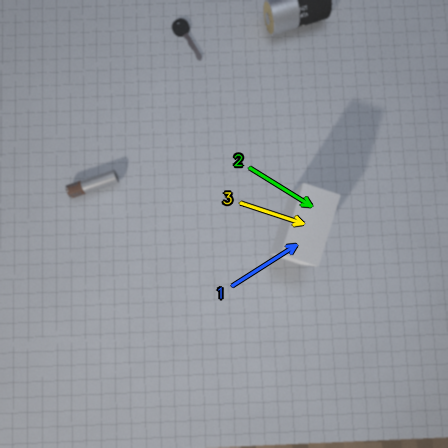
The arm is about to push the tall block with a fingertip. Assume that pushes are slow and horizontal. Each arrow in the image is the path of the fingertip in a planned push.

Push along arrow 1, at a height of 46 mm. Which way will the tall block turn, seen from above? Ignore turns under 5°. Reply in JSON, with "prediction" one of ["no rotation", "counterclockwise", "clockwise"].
{"prediction": "counterclockwise"}
